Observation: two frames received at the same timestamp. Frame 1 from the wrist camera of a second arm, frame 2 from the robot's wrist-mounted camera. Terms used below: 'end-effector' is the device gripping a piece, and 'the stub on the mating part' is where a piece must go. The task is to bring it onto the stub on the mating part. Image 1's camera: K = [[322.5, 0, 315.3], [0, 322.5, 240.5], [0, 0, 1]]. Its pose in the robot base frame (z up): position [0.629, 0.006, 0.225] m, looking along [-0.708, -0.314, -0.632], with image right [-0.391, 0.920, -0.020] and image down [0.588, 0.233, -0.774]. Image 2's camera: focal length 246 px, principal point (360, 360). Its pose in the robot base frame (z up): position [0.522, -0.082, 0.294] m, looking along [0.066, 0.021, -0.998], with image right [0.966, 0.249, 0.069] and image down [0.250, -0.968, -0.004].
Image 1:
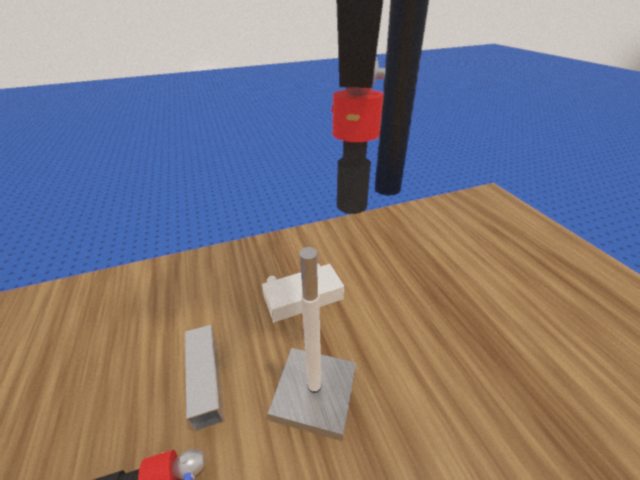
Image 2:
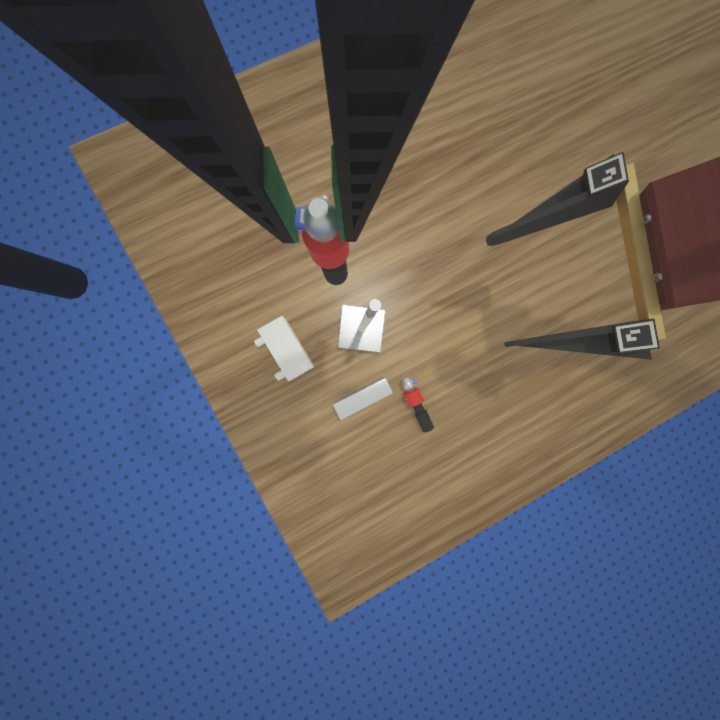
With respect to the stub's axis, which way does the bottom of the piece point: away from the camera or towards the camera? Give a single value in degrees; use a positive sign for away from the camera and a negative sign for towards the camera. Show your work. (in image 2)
Bottom at (336, 273)
50 mm back along its center line: (324, 231)
If it were straight, that would be at (332, 231)
The difference has a component of 2.2 px towards the camera
At about 2.38 px/mm, that's 2.2 / 2.38 = 0.9 mm
Its top leans asin(0.9 / 50) = 1° that way, so its bottom points away from the camera
Final answer: 1

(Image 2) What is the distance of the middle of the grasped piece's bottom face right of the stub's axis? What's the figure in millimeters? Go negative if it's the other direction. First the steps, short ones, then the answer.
Bottom at (336, 273), stub at (375, 305)
Gap along the axis ≈ 8.9 mm
Pushed straight on, it lands at (336, 278)
Its miss has a component of 43.0 px left
Scale that way ≈ 1.52 px/mm
Offset = 43.0 / 1.52 = 28.3 mm
Final answer: -28.3

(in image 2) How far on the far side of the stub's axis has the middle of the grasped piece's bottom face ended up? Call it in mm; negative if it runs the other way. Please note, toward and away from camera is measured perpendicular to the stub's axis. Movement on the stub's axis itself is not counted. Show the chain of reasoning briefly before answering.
Image 2: bottom at (336, 273), stub at (375, 305)
Image 1: bottom at (351, 206), stub at (308, 252)
Let g be the gap along the axis, d the offset away from image 2's camera, and s the offset to the right in image 2
s ≈ -28.3 mm
In image 2 it looks 4.2 mm out along the axis: 0.26 g + 0.91 d + 0.32 s = 4.2
In image 1 it looks 21.1 mm out along the axis: 0.75 g - 0.25 d - 0.61 s = 21.1
Solving: g = 9.1 mm, d = 12.0 mm
Final answer: 12.0
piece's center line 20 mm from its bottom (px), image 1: (353, 166)
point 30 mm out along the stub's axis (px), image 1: (305, 193)
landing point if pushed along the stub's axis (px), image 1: (350, 221)

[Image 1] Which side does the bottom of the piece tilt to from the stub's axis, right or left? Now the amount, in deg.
0°
